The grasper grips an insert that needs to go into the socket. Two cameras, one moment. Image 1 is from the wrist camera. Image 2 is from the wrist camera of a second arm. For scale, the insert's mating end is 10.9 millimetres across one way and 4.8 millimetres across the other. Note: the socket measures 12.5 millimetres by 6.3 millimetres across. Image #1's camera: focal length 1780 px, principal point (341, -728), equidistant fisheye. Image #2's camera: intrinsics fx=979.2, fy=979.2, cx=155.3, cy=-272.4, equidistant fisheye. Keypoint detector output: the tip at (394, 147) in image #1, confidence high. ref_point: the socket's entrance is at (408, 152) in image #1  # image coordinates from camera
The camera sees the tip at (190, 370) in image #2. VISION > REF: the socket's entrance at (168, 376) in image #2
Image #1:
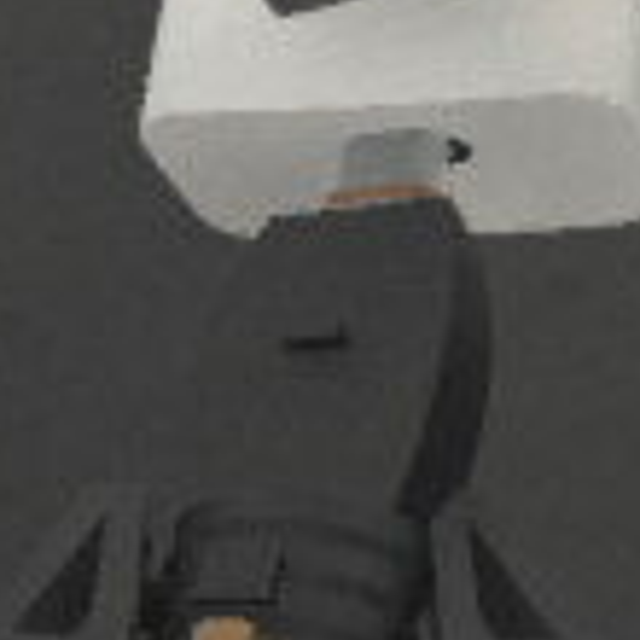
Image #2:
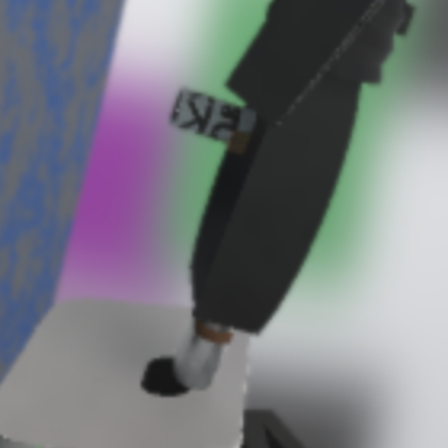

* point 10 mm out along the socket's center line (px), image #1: (400, 245)
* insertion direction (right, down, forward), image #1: [0.09, -0.58, 0.81]
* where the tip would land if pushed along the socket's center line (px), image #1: (395, 139)
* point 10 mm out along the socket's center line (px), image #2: (172, 308)

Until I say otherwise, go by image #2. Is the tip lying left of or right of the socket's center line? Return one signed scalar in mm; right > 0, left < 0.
2.8

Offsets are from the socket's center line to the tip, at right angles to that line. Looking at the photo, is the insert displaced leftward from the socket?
No

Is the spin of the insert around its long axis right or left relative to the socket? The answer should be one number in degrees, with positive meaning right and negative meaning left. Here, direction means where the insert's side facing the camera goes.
7.5

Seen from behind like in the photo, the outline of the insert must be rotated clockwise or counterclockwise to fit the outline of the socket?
clockwise

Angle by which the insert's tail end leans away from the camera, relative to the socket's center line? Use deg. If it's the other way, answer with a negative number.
-1.0
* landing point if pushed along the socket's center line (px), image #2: (190, 376)
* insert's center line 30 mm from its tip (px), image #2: (275, 170)

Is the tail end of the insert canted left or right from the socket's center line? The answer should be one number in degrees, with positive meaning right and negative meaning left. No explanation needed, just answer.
17.1
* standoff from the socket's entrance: 0.9 mm

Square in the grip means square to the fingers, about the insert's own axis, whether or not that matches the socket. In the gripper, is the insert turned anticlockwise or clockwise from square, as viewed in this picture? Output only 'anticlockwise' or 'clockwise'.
anticlockwise

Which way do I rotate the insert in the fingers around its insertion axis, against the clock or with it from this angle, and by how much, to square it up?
With the clock, 22.7°

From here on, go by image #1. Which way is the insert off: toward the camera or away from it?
Toward the camera, 2.5 mm.
